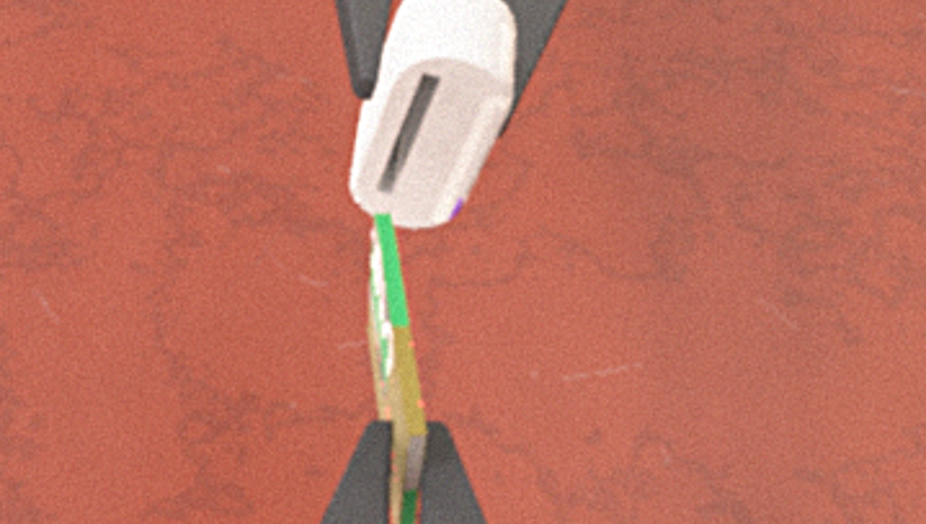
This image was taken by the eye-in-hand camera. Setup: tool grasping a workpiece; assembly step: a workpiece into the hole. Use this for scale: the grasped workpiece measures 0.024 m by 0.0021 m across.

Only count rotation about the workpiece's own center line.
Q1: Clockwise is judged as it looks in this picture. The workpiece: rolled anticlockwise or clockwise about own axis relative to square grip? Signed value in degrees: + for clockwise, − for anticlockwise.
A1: 2.2
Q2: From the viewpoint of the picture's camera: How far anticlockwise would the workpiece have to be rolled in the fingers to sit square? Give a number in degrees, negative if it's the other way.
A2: 2.2
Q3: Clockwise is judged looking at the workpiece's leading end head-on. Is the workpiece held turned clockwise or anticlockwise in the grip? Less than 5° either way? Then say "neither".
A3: neither
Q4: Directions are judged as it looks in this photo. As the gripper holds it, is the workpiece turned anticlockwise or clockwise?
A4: clockwise
